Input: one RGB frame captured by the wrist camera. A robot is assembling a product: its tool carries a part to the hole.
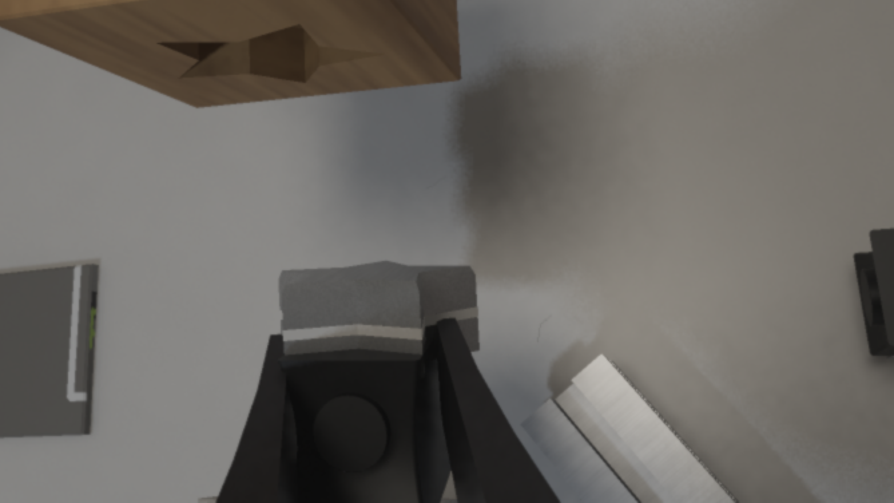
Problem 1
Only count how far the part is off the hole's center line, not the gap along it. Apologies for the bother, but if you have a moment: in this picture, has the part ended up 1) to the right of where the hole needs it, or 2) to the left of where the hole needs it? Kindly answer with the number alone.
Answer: 1
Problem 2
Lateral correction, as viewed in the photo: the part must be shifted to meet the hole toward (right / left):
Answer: Left
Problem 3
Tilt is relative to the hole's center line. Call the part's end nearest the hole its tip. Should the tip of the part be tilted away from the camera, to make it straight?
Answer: Yes
